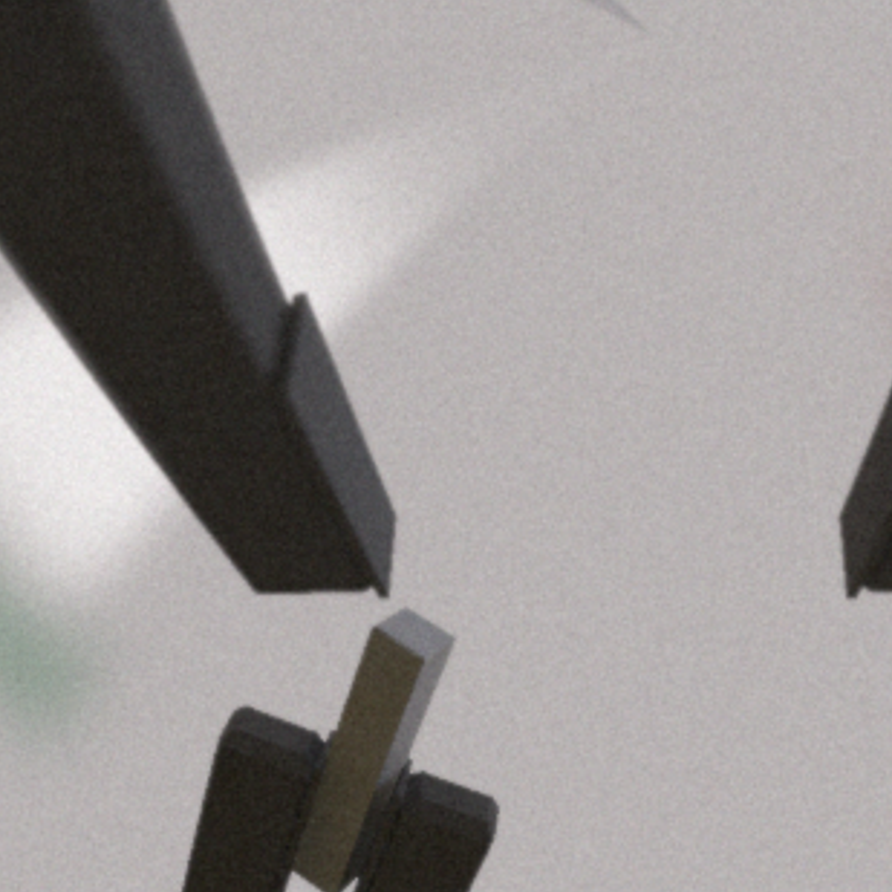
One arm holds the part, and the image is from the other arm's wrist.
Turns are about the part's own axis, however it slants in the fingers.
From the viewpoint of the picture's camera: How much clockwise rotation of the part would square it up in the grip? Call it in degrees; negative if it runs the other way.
-22
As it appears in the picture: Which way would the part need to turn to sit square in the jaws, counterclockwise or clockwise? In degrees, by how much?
22° counterclockwise
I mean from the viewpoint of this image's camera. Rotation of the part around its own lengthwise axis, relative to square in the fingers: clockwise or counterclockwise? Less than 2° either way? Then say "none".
clockwise
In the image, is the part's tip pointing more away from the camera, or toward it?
toward
